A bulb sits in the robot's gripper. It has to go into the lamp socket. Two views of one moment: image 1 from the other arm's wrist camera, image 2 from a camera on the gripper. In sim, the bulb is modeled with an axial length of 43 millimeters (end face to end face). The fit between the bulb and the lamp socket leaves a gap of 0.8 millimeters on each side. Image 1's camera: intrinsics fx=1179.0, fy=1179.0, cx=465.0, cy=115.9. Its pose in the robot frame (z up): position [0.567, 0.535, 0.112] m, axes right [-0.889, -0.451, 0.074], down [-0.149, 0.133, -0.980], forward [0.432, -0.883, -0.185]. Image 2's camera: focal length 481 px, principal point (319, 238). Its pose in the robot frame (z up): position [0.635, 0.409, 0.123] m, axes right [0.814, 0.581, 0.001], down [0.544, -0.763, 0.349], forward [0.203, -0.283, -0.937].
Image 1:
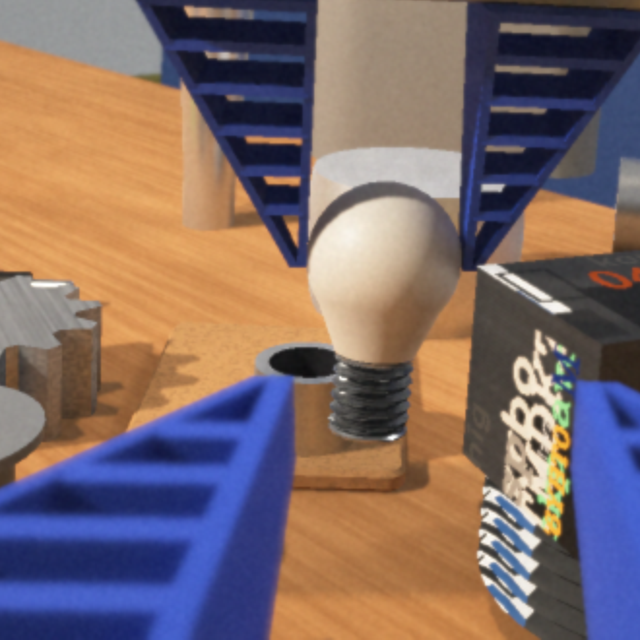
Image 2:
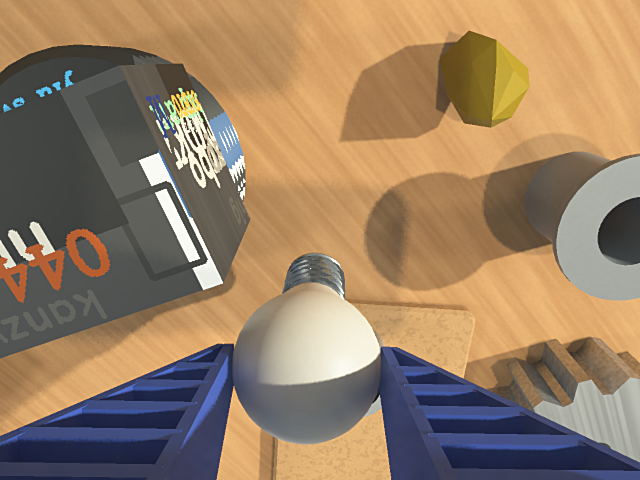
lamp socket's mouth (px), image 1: (308, 361)
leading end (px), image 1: (367, 430)
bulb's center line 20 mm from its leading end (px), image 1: (378, 317)
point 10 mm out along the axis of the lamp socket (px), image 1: (310, 313)
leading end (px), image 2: (315, 276)
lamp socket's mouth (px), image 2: (352, 386)
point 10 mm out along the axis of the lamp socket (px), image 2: (355, 412)
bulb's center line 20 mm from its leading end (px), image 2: (310, 328)
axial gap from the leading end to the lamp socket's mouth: 0.9 mm
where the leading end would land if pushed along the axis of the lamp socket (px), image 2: (315, 275)
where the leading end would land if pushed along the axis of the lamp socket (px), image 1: (367, 435)
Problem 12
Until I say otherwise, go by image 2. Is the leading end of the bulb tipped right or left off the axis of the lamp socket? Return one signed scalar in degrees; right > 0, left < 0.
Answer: +2.9
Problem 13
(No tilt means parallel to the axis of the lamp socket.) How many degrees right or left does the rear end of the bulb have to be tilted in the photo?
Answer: 2.9° right.
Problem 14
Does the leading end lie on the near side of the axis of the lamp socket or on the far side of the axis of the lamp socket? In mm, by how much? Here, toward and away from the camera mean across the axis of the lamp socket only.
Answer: 32.2 mm to the near side
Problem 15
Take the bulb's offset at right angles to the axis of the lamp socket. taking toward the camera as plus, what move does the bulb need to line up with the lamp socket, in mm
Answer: -32.2 mm
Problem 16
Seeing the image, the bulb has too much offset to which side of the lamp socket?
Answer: The left
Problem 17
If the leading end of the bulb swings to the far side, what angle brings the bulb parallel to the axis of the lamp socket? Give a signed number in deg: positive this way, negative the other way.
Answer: +5.7
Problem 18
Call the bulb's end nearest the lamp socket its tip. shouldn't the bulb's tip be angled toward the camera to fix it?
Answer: no
